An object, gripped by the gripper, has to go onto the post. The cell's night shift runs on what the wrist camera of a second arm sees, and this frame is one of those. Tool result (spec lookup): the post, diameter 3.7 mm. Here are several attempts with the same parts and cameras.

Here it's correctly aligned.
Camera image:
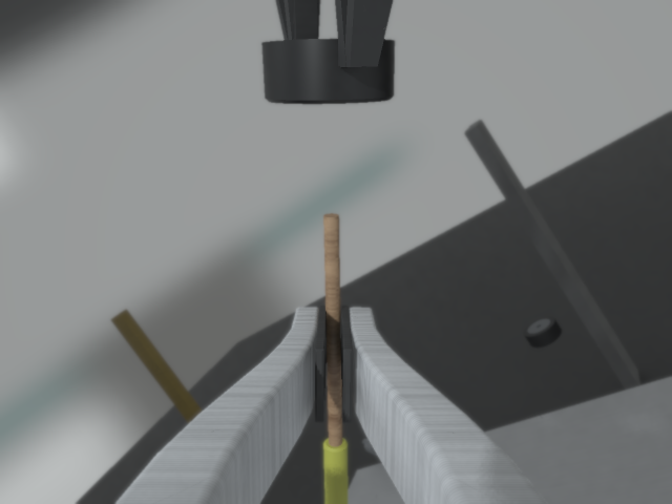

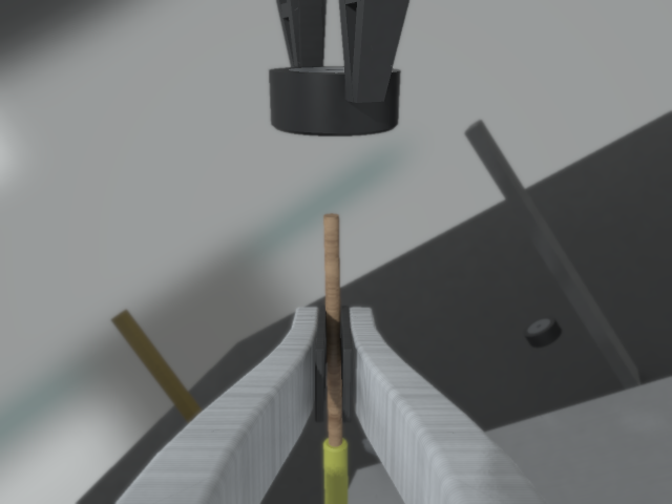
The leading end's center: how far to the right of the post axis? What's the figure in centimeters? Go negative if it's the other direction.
0.10
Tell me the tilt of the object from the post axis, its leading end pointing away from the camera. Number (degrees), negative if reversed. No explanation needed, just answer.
3
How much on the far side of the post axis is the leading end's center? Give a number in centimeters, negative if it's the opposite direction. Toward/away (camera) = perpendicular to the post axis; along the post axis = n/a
-0.01
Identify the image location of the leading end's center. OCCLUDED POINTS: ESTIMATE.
(334, 126)
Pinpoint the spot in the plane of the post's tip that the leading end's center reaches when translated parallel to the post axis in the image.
(335, 215)
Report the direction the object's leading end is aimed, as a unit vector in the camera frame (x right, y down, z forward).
[0.00, 0.93, 0.37]

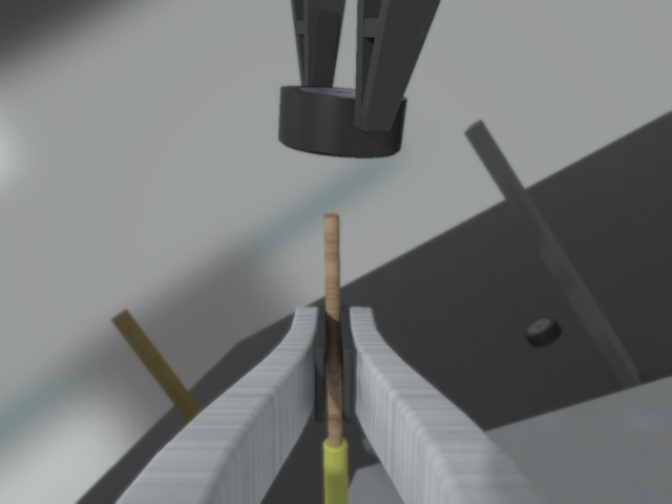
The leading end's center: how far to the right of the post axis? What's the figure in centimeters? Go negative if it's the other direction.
0.21
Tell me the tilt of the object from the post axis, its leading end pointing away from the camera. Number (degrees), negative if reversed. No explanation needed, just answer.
2
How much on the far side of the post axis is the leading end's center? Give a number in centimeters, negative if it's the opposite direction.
0.26
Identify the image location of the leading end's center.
(339, 146)
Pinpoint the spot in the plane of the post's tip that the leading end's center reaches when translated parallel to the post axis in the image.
(340, 212)
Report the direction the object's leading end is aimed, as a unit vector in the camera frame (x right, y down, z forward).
[-0.08, 0.93, 0.35]

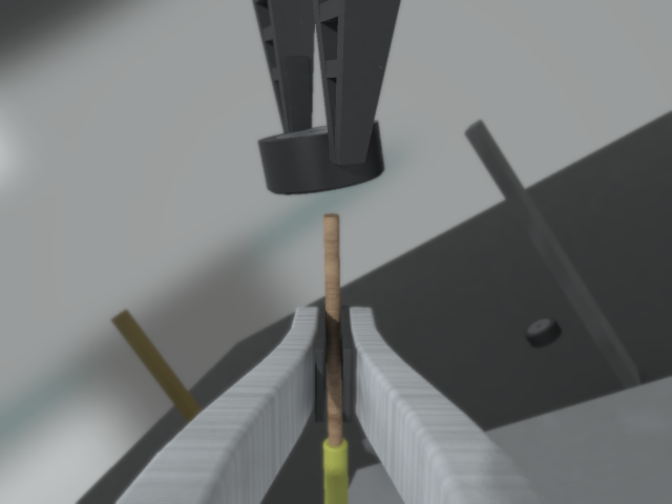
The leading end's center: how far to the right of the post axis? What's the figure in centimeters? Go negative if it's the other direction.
-0.10
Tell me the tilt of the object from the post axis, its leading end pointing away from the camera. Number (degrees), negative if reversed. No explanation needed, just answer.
-2
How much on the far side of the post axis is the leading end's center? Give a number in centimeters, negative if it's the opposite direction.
0.38
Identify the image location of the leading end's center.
(326, 181)
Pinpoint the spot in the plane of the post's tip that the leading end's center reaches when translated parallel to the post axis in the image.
(326, 211)
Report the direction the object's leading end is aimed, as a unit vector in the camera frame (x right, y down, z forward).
[0.16, 0.95, 0.28]

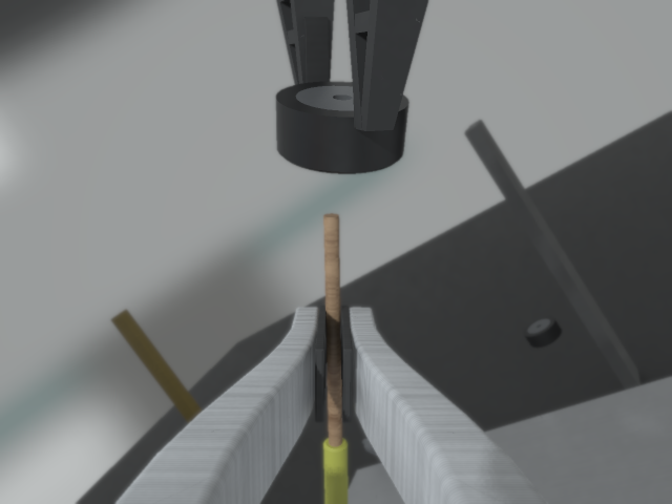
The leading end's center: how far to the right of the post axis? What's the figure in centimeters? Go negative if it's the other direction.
0.22
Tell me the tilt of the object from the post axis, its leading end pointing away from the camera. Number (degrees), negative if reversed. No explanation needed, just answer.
12
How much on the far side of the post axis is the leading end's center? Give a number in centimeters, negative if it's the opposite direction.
-0.15
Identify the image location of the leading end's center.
(340, 151)
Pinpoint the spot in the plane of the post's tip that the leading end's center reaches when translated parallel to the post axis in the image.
(340, 216)
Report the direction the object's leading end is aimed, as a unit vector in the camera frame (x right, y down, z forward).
[-0.04, 0.86, 0.51]

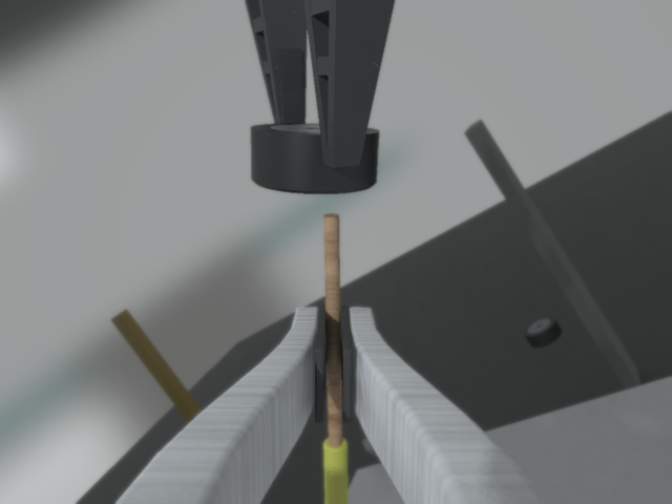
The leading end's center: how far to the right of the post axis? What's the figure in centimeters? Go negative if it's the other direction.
-0.38
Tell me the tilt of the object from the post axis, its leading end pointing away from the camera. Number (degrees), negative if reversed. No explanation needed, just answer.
-1
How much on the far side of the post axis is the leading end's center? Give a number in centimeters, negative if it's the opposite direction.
-0.20
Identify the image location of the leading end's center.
(314, 182)
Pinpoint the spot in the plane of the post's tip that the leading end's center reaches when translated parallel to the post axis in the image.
(315, 218)
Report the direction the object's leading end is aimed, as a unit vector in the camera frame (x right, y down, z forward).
[-0.03, 0.95, 0.30]

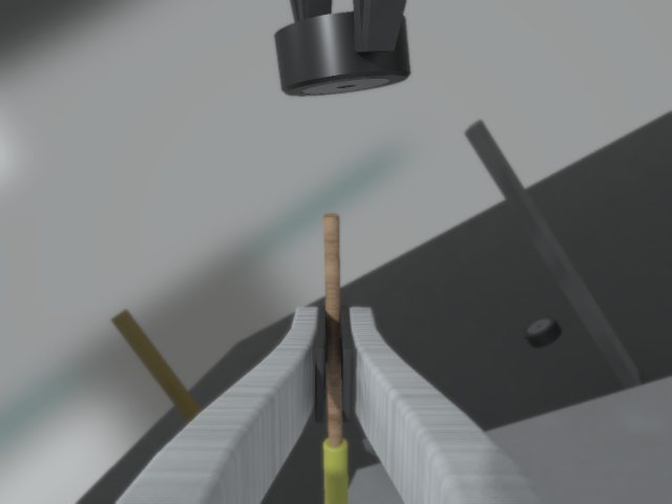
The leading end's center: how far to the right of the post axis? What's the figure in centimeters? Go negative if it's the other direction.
0.37
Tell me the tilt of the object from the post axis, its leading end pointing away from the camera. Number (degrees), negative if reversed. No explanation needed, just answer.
-8
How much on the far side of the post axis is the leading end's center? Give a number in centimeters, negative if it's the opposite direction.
0.01
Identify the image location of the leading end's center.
(346, 86)
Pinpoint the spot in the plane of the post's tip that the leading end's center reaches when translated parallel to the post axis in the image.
(347, 215)
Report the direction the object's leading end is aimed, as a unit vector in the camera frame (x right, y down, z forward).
[0.12, 0.98, 0.18]

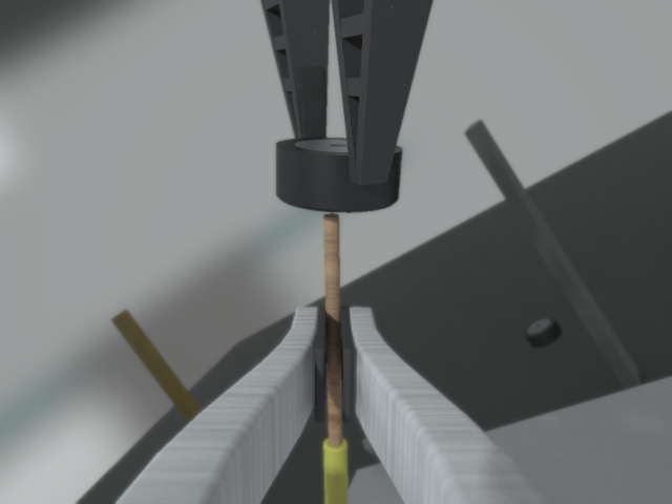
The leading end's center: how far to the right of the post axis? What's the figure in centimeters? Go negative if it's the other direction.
0.14
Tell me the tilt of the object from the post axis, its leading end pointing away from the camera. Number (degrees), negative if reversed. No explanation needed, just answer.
0
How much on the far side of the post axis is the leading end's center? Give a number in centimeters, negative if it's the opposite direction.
-0.13
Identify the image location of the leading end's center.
(337, 197)
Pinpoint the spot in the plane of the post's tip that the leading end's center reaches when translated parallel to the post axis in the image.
(337, 216)
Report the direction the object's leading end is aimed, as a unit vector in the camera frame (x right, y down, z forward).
[-0.04, 0.95, 0.32]
